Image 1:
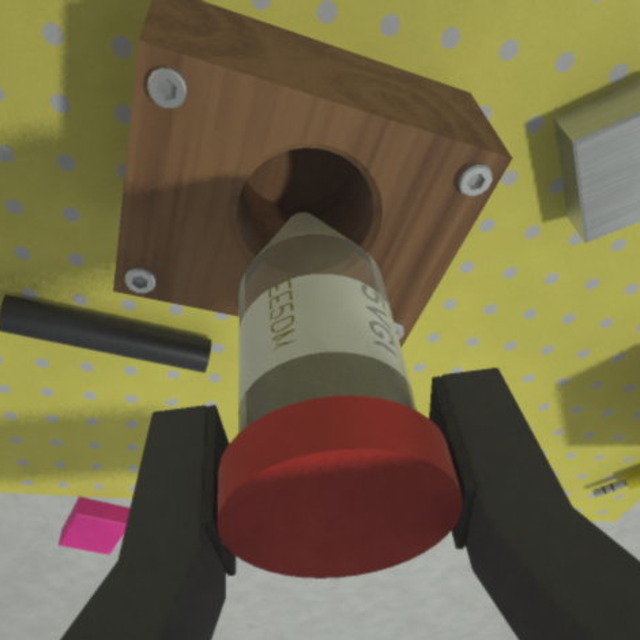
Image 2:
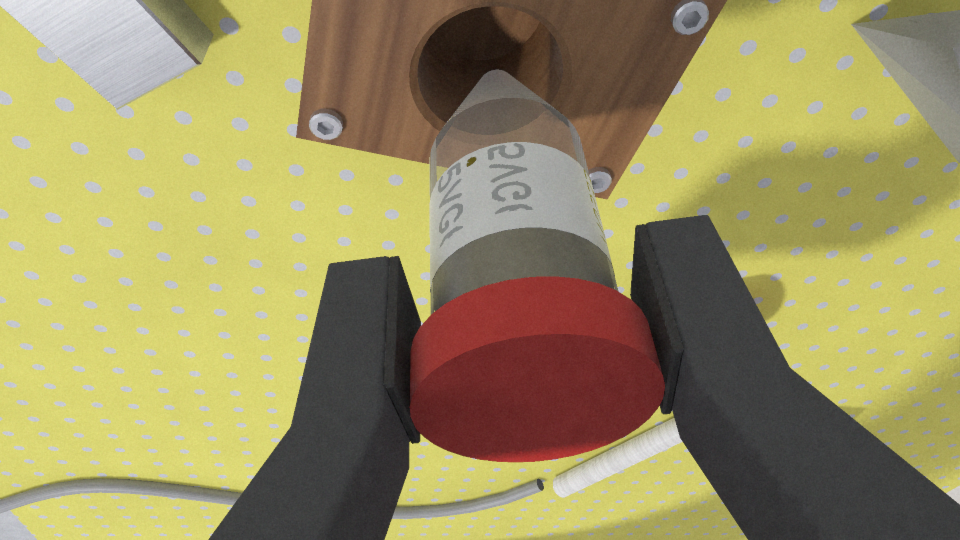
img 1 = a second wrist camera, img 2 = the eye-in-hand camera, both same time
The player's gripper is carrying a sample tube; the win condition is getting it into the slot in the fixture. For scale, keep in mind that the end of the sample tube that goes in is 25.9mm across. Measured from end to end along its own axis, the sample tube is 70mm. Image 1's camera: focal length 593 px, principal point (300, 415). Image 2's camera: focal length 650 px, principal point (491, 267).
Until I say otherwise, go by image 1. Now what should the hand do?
It's lined up and straight, so guide it straight in.
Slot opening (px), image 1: (305, 220)
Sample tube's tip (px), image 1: (302, 227)
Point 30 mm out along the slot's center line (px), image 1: (318, 313)
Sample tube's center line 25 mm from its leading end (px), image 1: (312, 304)
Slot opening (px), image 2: (491, 80)
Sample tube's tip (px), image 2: (496, 84)
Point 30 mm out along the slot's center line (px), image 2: (503, 183)
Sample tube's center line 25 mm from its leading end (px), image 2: (507, 169)
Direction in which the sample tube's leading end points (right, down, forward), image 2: [-0.07, -0.75, 0.65]
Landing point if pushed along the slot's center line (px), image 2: (495, 78)
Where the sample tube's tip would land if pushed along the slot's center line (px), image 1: (301, 221)
